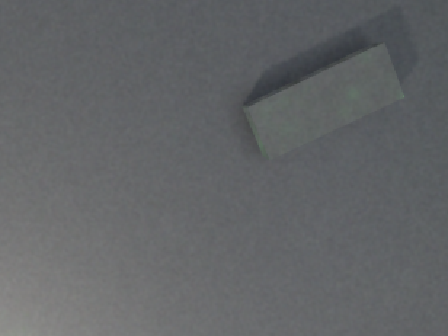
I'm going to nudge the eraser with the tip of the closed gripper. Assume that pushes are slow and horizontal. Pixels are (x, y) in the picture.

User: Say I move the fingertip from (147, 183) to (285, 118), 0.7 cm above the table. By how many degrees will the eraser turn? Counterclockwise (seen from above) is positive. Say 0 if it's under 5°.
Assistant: 0
